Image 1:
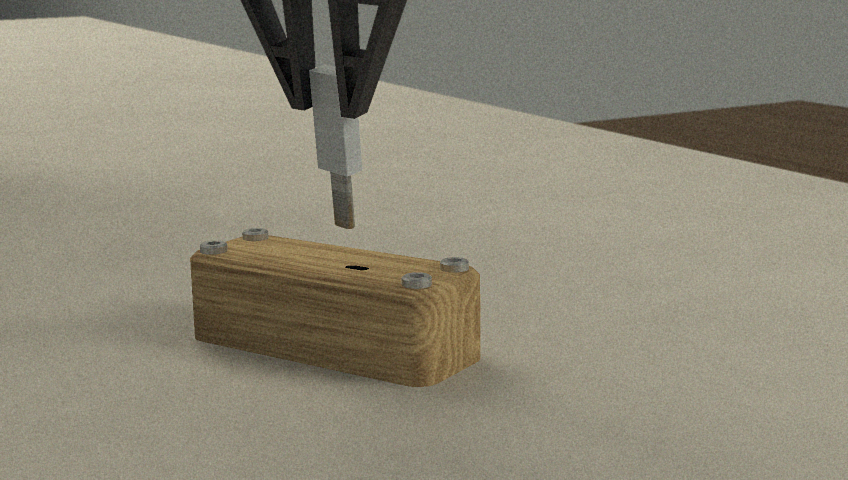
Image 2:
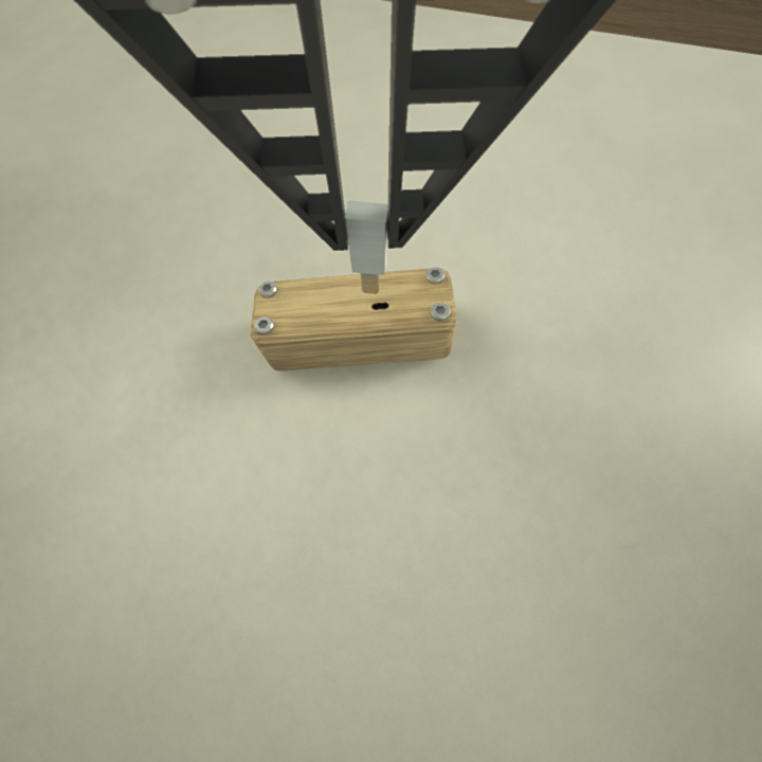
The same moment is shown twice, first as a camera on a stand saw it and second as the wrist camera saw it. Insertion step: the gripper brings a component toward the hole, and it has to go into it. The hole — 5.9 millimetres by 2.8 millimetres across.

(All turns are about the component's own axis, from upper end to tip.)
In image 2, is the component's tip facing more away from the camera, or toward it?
Away
